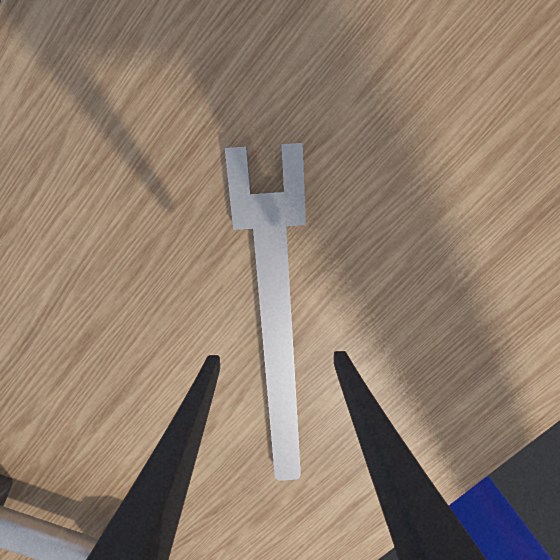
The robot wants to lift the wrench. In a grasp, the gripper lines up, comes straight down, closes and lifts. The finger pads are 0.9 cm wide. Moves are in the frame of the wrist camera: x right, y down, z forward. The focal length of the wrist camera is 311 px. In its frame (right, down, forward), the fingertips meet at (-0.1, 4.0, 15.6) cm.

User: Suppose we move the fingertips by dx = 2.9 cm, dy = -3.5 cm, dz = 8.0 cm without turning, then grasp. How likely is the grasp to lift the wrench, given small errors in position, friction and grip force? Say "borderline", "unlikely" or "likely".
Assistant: unlikely

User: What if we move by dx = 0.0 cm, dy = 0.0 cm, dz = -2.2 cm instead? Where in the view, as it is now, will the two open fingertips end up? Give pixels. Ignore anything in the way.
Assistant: (210, 374) and (342, 370)

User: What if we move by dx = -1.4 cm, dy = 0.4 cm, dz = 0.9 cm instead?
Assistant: (196, 365) and (303, 361)
